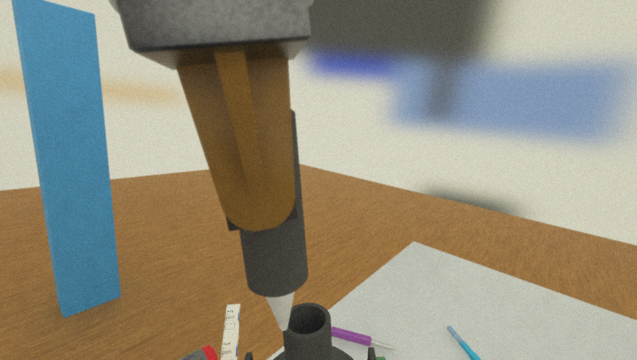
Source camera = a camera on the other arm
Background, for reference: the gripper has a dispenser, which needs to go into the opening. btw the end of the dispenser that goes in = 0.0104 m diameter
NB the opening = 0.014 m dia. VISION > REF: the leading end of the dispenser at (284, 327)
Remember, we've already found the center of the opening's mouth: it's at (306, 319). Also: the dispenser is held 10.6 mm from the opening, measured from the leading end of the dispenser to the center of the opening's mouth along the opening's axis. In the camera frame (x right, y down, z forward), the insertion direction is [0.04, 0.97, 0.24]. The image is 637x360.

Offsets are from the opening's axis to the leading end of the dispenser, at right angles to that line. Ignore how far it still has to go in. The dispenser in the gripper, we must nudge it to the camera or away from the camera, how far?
Away from the camera, 14.8 mm.
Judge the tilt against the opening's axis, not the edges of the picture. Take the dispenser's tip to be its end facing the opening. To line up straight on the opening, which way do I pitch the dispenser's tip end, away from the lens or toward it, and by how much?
Toward the lens, 1.5°
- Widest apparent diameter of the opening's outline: 39 px
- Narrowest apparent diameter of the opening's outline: 28 px
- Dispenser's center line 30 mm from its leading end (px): (273, 235)
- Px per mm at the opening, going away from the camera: 2.0
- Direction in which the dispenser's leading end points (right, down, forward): [0.06, 0.96, 0.27]
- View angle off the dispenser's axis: 47.2 degrees
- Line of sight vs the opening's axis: 49.6 degrees
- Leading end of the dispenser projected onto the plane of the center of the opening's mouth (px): (286, 357)
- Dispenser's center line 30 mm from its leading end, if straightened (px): (275, 234)
